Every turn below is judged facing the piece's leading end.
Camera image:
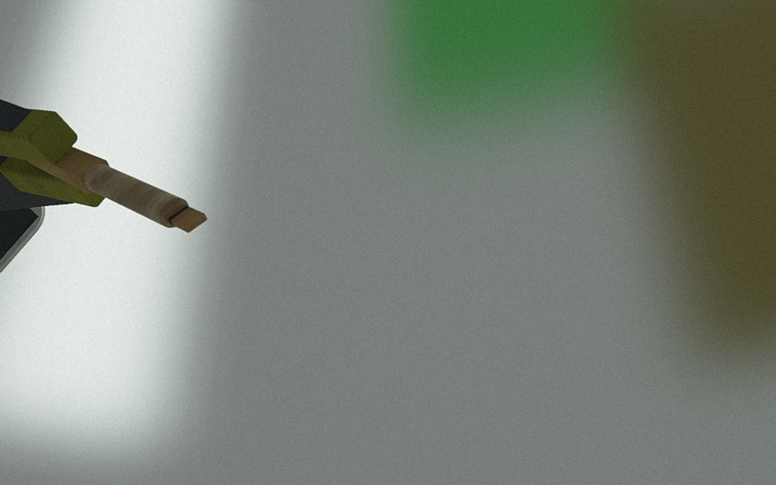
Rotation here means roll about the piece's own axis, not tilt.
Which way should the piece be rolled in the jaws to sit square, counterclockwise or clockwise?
Counterclockwise
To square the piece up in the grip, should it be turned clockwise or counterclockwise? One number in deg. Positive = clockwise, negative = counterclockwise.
-13
